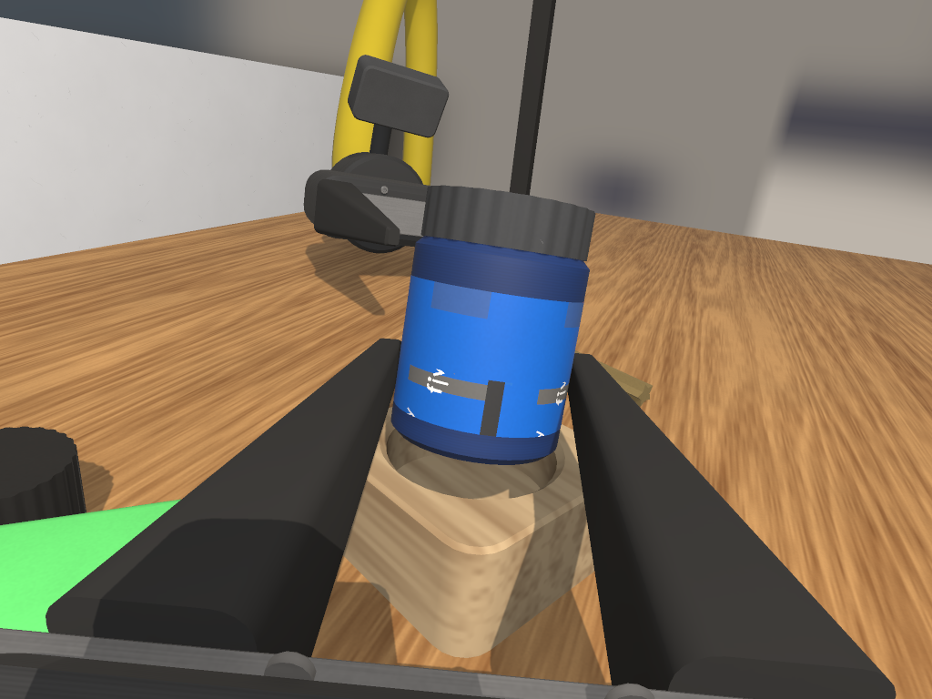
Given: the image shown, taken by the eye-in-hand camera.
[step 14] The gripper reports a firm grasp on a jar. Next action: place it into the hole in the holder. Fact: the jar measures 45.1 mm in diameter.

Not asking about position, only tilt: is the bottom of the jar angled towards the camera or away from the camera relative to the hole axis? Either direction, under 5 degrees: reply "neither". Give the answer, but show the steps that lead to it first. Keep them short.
If it were straight, the jar would be seen about 60° from end-on
It's seen about 73° from end-on
Its upper end leans 73 - 60 = 13° away from the camera, so its bottom points towards the camera
=> towards
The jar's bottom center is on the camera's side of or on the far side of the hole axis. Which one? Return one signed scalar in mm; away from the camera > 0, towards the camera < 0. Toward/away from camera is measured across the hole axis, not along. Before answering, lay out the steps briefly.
Bottom at (472, 435), hole at (472, 443)
Gap along the axis ≈ 8.0 mm
Pushed straight in, it lands at (469, 461)
Its miss has a component of 17.8 px towards the camera
Scale that way ≈ 1.86 px/mm
Offset = 17.8 / 1.86 = 9.6 mm
=> -9.6
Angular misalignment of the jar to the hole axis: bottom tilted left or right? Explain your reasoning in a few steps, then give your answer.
Bottom at (472, 435)
50 mm back along its center line: (503, 251)
If it were straight, that would be at (494, 254)
The difference has a component of 8.0 px right
At about 4.01 px/mm, that's 8.0 / 4.01 = 2.0 mm
Its upper end leans asin(2.0 / 50) = 2° that way, so its bottom points left
=> left
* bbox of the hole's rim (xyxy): [386, 404, 557, 494]
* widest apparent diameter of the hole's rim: 172 px
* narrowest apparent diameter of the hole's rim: 89 px
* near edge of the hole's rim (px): (466, 493)
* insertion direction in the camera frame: [-0.10, 0.93, 0.36]
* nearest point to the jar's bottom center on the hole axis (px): (475, 419)
